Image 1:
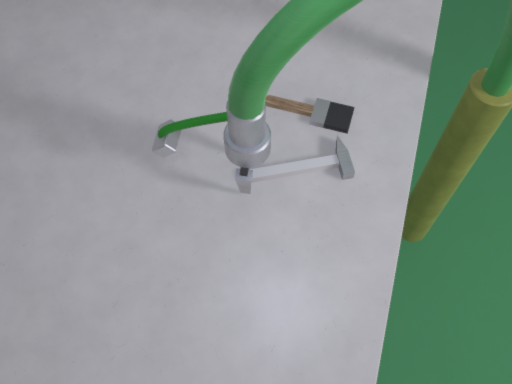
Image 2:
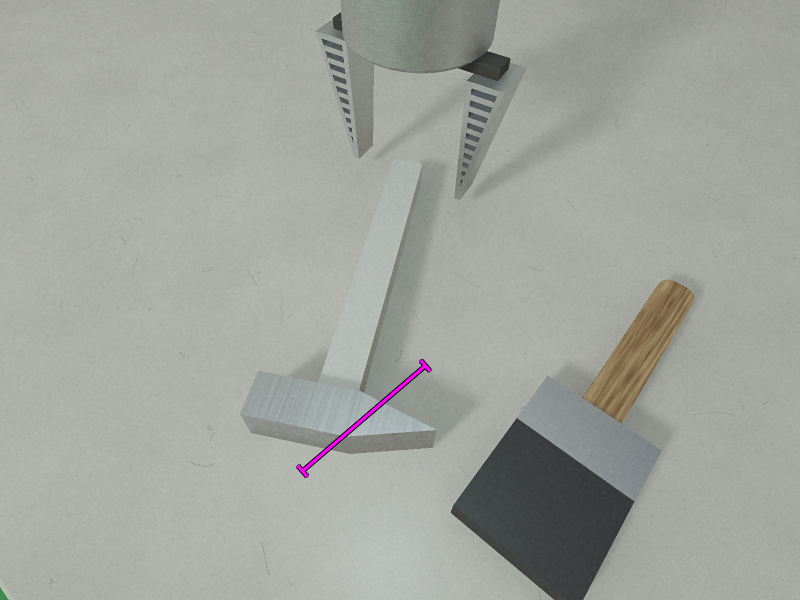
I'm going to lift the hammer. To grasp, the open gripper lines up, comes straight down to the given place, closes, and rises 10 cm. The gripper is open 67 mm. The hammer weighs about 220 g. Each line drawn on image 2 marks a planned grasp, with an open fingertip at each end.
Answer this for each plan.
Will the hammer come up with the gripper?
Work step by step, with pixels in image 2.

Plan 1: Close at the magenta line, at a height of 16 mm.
Open fingertips: [302, 471] and [425, 365]
Way in: clear.
The fingers overlap it by 4 mm from their tips.
Width at the pads: 29 mm
Once gripped, the pads press on it about 10° from head-on.
Weight: about 220 g
Center of mass: [332, 395], 19 mm horizontally from the middle of where it's gripped
The pads can hold that.
Answer: Yes.
